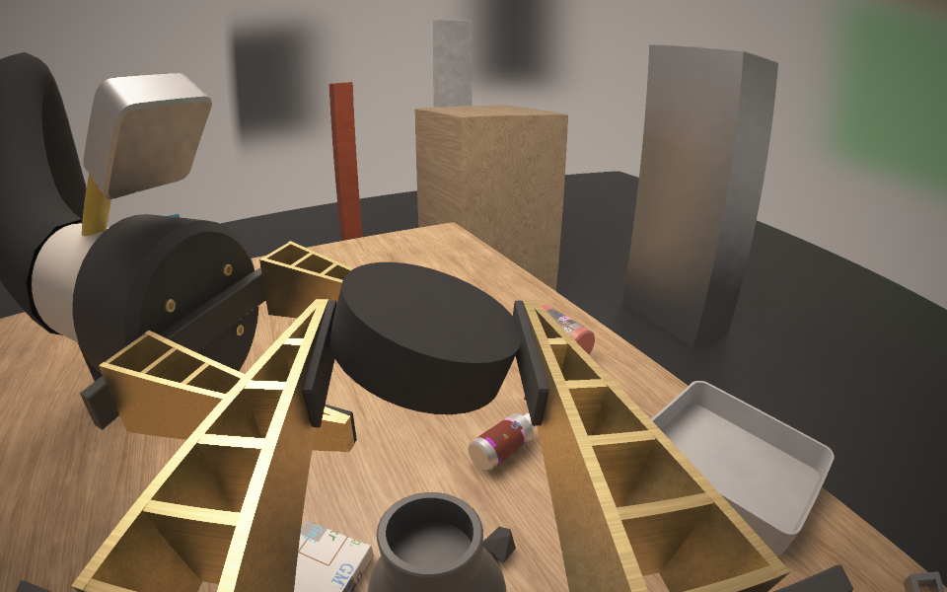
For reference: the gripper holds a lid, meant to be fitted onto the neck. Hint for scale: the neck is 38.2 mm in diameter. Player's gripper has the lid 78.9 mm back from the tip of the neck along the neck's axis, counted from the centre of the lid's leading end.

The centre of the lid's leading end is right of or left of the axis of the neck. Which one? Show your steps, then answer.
Lower end at (417, 354), neck at (429, 530)
Gap along the axis ≈ 78.9 mm
Pushed straight on, it lands at (433, 538)
Its miss has a component of 3.0 px right
Scale that way ≈ 2.84 px/mm
Offset = 3.0 / 2.84 = 1.1 mm
Answer: right
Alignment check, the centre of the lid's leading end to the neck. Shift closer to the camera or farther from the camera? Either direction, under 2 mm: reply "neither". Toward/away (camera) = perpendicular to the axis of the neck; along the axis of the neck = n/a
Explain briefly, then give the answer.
Lower end at (417, 354), neck at (429, 530)
Gap along the axis ≈ 78.9 mm
Pushed straight on, it lands at (433, 538)
Its miss has a component of 7.5 px closer to the camera
Scale that way ≈ 2.26 px/mm
Offset = 7.5 / 2.26 = 3.3 mm
Answer: farther
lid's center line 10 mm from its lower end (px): (429, 320)
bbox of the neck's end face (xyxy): [378, 492, 481, 574]
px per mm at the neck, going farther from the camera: 2.2
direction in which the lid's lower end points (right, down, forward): [-0.34, 0.86, 0.39]
